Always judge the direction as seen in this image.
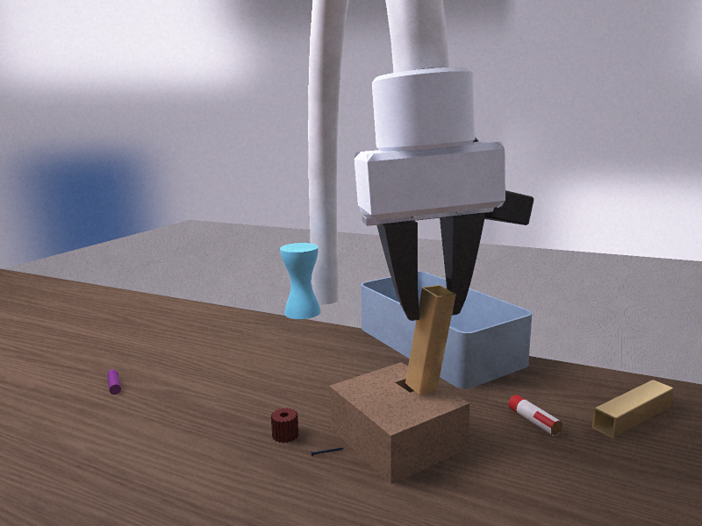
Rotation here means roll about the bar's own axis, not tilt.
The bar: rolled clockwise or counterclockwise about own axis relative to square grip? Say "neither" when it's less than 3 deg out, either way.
counterclockwise
